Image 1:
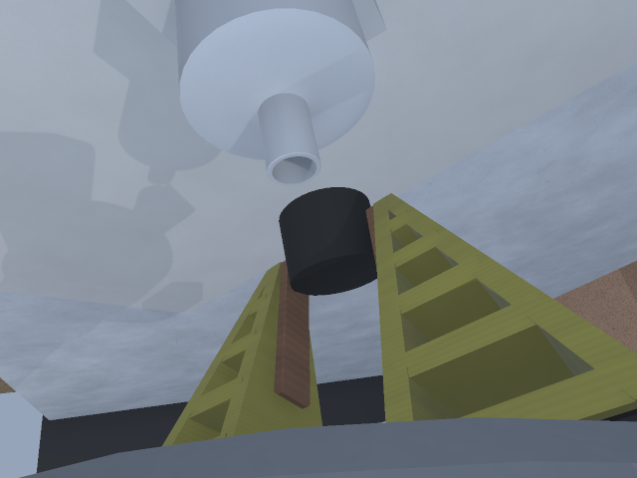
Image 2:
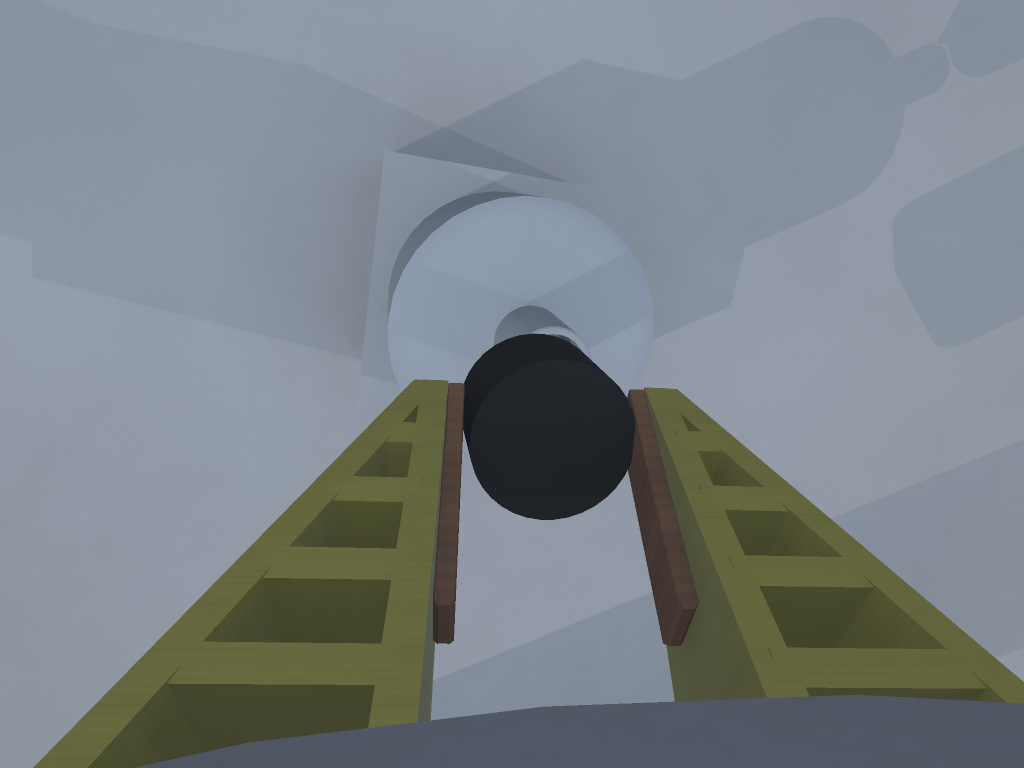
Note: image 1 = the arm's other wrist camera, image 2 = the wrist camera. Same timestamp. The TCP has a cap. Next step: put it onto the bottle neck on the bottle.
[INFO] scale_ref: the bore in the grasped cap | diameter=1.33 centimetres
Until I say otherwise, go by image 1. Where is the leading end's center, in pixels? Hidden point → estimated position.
[324, 212]

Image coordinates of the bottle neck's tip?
[294, 170]

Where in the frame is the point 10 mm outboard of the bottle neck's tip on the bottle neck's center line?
[302, 211]

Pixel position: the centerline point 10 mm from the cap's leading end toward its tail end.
[335, 260]

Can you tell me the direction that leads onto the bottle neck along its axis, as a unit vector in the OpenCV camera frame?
[-0.18, -0.88, 0.45]

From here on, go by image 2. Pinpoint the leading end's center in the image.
[532, 404]

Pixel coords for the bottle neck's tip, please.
[551, 367]

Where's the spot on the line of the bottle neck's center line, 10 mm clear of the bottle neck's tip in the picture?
[569, 388]

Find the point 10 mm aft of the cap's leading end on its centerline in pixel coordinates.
[548, 432]

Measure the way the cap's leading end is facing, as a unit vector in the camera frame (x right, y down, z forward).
[-0.16, -0.28, 0.95]

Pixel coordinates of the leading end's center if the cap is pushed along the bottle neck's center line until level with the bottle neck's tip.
[513, 374]

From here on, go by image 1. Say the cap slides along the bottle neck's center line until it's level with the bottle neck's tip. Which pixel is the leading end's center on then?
[312, 156]

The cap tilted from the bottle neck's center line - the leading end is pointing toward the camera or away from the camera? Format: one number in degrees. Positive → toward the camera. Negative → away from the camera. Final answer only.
0.0

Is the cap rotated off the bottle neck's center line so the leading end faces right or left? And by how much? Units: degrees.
left, 1.0°

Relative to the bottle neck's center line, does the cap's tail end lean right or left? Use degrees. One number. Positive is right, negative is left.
1.0

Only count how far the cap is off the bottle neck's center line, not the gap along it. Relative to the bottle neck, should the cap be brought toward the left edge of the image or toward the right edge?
It should be brought toward the left edge.

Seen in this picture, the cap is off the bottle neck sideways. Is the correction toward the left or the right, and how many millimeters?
Toward the left, 4.1 mm

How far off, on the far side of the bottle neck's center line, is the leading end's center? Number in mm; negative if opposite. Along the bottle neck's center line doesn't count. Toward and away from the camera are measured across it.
-3.5
